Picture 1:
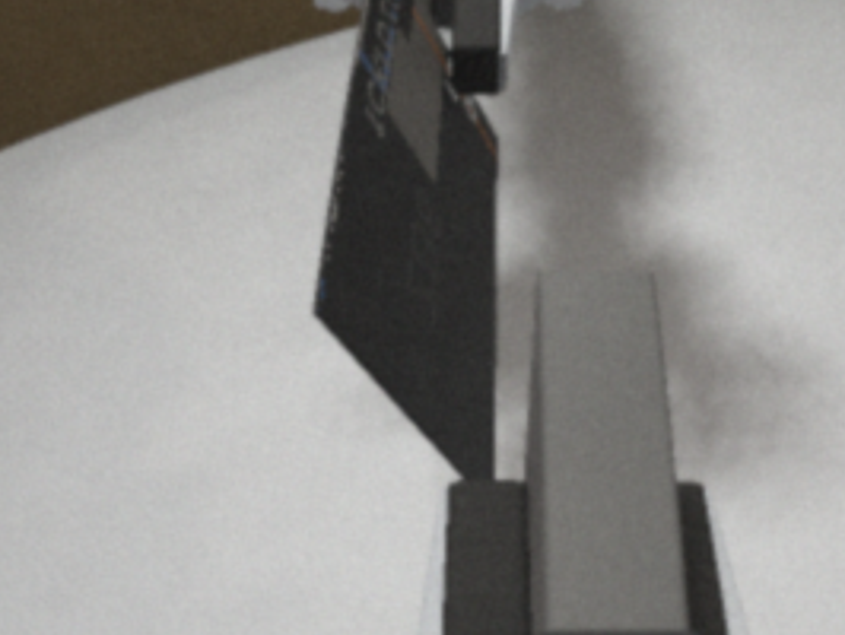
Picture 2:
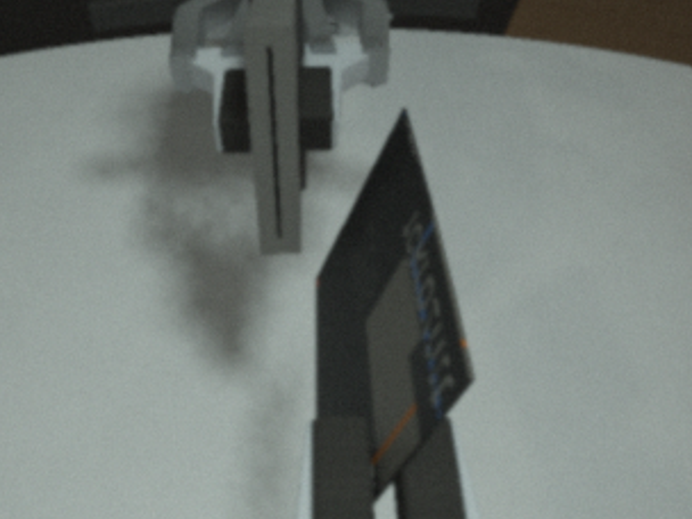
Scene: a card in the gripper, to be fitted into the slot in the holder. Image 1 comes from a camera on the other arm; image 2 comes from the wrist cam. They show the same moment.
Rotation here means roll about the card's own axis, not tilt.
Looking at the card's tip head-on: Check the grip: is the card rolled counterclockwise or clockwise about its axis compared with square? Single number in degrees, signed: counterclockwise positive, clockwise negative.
22

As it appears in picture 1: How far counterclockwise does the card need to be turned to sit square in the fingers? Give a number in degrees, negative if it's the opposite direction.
-22

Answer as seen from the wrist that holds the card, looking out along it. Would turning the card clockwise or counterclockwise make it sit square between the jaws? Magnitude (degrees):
Counterclockwise, 22°
